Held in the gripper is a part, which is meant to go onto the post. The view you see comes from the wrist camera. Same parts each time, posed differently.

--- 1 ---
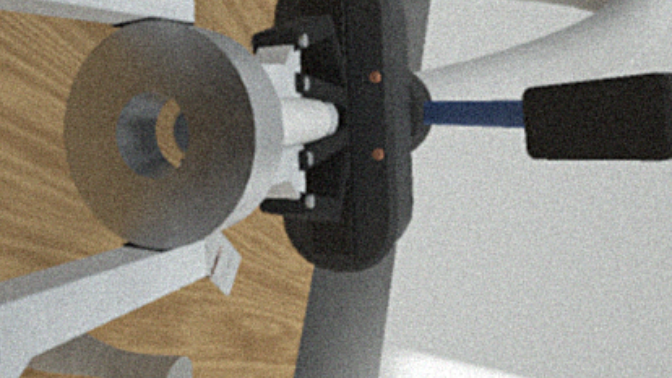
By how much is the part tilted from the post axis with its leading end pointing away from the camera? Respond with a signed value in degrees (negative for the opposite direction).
0
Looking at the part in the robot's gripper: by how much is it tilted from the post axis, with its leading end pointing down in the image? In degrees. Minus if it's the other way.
0
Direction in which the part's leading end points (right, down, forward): [0.43, -0.04, 0.90]
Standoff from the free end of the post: 2 mm

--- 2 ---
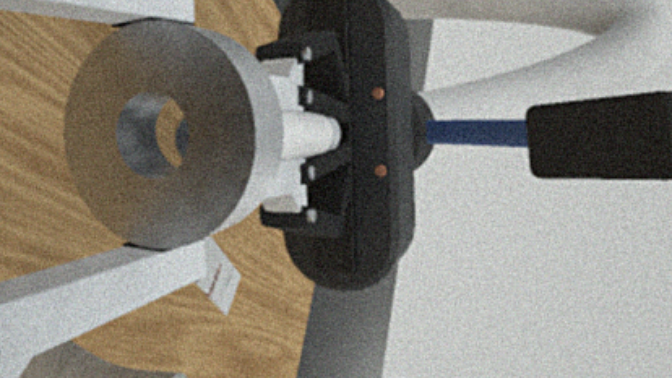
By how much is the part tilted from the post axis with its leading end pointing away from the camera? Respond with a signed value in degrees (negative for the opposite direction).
0
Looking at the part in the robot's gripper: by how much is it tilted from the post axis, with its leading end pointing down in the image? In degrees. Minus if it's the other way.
-2
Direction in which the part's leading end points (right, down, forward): [0.43, -0.04, 0.90]
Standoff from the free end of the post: 2 mm

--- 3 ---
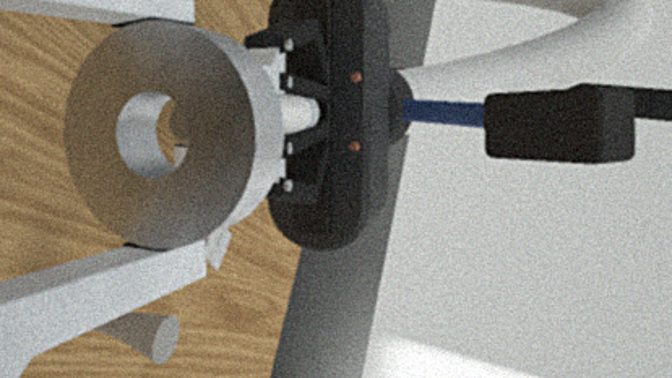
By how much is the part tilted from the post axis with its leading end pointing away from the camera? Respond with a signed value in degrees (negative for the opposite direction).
0
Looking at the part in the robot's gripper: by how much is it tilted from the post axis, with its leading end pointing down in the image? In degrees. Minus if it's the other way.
0
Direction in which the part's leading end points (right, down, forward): [0.43, -0.04, 0.90]
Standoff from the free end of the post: 26 mm

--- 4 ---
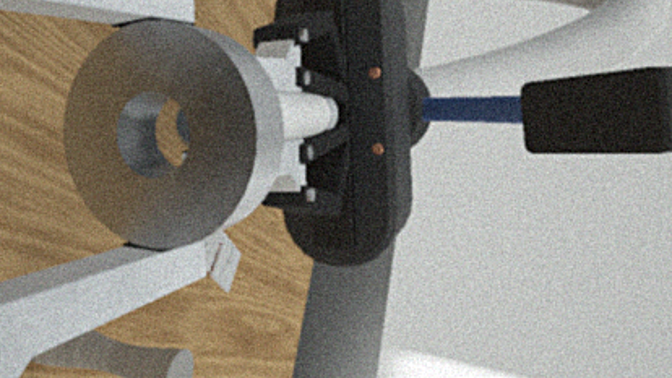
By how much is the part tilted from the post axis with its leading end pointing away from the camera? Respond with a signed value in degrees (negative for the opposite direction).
0
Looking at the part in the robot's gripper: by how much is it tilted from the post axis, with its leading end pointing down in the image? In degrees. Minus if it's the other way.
0
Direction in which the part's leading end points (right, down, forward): [0.42, -0.03, 0.91]
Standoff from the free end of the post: 4 mm

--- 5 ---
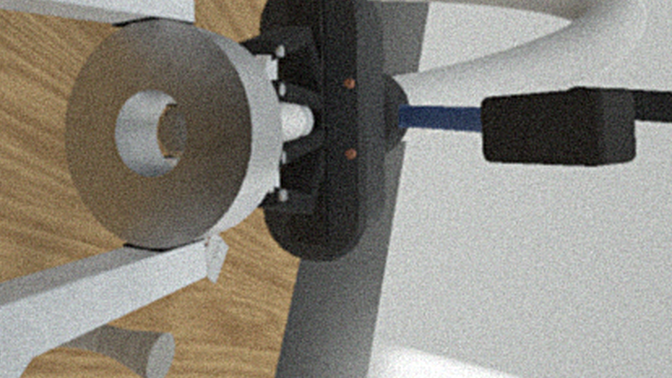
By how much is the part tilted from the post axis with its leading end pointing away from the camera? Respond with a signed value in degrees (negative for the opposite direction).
-1
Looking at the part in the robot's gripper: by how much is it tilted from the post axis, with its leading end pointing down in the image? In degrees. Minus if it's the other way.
3
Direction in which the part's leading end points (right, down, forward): [0.45, 0.01, 0.89]
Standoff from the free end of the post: 20 mm

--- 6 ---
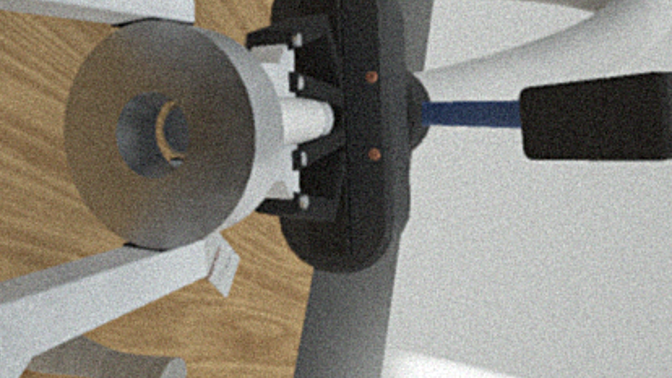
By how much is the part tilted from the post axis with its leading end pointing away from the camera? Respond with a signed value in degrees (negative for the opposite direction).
0
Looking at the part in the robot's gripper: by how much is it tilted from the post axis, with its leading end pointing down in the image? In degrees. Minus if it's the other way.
0
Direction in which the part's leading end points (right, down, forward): [0.43, -0.04, 0.90]
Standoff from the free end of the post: 0 mm

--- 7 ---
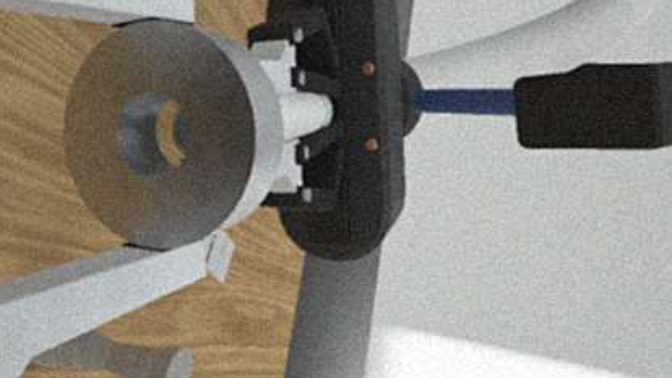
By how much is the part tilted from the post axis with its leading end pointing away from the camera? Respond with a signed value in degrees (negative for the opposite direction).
-1
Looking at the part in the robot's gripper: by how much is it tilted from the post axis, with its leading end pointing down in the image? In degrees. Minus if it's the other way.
2
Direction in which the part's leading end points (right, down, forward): [0.43, -0.04, 0.90]
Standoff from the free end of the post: 3 mm

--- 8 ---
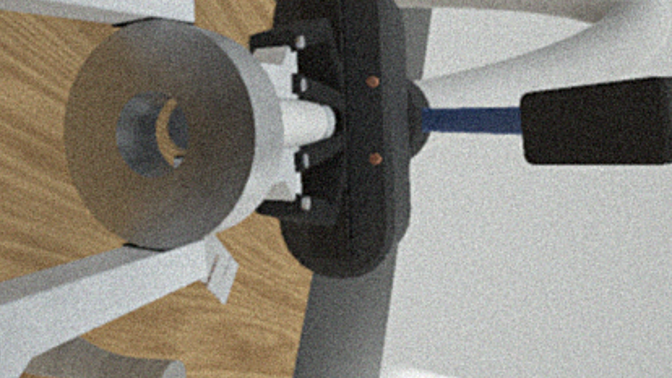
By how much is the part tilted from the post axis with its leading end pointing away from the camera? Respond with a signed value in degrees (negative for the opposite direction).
0
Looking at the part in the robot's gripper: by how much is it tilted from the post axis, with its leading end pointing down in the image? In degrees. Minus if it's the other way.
0
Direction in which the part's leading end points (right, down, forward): [0.43, -0.01, 0.90]
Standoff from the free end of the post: 1 mm
